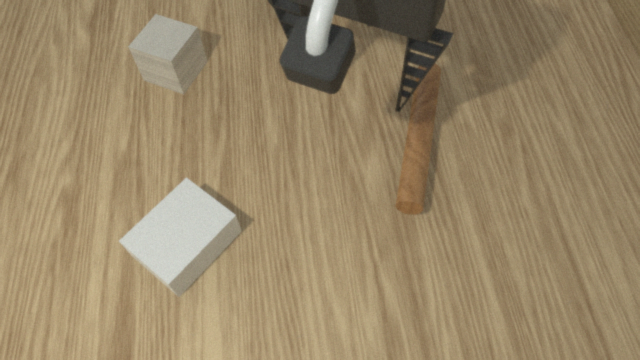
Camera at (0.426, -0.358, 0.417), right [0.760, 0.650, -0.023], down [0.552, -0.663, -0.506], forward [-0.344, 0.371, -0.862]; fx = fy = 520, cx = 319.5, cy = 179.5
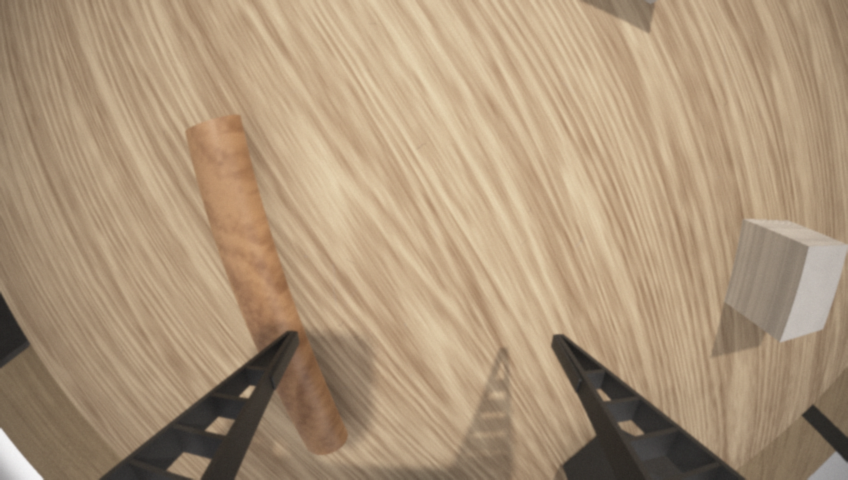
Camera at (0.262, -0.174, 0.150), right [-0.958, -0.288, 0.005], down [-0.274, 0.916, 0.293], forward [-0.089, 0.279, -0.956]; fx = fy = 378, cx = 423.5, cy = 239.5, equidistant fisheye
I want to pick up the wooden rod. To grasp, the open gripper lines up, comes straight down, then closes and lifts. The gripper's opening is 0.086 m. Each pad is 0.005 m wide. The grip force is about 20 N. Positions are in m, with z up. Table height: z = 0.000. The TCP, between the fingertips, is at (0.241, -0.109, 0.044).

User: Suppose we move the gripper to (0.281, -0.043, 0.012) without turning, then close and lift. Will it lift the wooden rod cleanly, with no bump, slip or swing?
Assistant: Yes

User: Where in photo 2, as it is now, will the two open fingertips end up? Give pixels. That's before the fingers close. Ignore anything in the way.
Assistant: (228, 382) and (394, 397)

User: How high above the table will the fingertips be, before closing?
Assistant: 0.012 m
